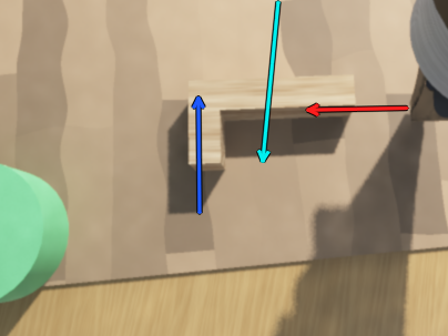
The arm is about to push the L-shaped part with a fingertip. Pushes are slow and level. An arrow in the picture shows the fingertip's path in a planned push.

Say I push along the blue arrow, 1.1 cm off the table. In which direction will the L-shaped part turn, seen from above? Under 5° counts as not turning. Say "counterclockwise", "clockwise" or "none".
clockwise
